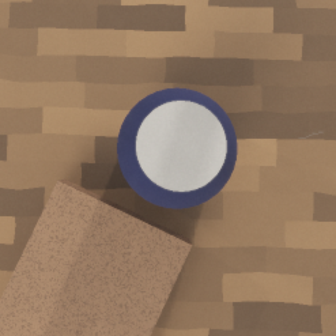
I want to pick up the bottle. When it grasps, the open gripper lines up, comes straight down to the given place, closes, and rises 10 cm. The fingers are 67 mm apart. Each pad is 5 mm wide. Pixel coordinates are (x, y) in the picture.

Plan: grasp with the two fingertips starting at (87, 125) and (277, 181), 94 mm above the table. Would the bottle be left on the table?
No
